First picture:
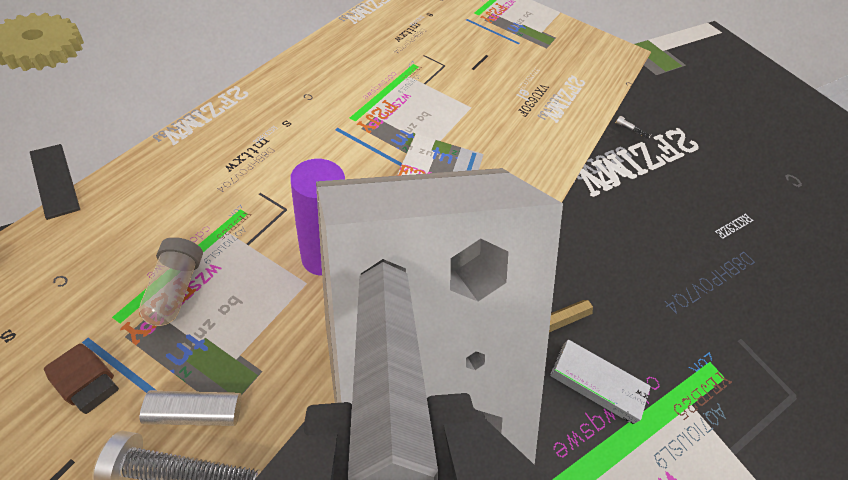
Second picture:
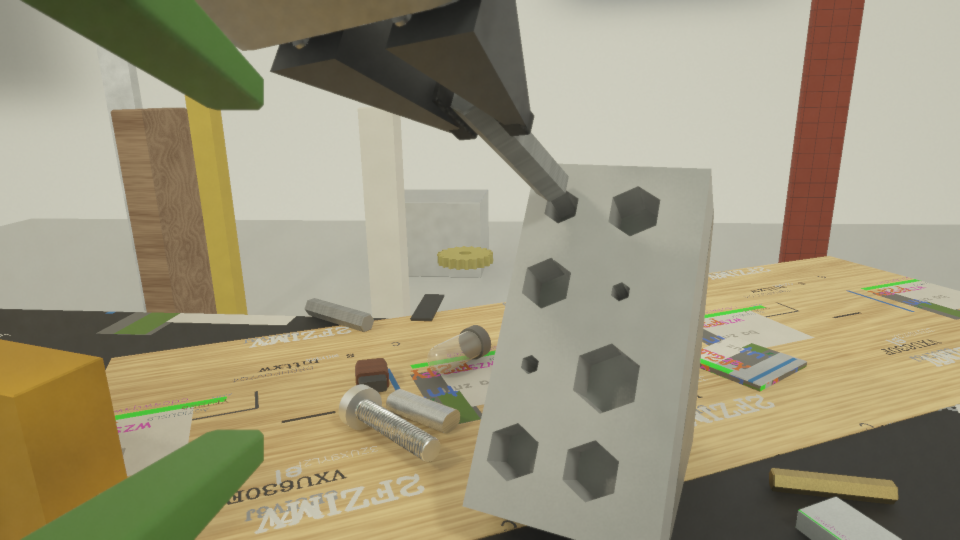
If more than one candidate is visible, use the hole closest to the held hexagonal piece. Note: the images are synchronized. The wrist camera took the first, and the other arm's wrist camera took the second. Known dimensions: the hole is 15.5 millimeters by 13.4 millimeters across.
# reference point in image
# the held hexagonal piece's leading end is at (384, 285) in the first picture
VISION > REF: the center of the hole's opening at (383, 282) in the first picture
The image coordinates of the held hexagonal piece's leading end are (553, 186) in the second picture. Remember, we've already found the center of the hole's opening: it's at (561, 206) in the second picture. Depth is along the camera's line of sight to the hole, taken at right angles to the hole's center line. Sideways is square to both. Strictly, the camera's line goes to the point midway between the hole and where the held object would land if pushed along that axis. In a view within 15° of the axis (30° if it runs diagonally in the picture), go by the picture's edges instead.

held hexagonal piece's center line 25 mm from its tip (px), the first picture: (386, 336)
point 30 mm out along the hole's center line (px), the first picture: (406, 338)
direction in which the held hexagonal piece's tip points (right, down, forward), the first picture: [-0.10, -0.37, 0.93]
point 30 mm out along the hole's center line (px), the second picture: (541, 174)
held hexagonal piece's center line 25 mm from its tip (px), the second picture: (526, 156)
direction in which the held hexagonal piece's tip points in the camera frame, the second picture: [0.50, 0.33, 0.80]
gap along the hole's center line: 10 mm
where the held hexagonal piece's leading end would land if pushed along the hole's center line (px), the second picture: (559, 196)
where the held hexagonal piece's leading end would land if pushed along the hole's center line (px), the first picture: (377, 269)
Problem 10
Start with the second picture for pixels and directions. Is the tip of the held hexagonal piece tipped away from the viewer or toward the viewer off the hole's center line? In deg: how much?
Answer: 6.2° toward
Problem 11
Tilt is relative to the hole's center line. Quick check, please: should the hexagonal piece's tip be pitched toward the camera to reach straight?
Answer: No
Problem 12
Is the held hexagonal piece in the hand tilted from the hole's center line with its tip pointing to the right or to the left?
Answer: right
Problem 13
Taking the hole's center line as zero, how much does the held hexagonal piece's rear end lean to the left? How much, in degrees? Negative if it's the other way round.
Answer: 6.8
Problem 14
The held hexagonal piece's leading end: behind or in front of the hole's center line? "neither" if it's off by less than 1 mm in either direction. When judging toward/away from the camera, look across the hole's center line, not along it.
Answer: behind
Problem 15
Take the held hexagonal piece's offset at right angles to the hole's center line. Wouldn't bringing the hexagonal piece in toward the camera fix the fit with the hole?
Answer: Yes
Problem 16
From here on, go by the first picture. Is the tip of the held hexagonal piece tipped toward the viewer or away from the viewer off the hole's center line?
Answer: away
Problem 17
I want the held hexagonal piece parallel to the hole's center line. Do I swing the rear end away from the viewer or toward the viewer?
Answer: away
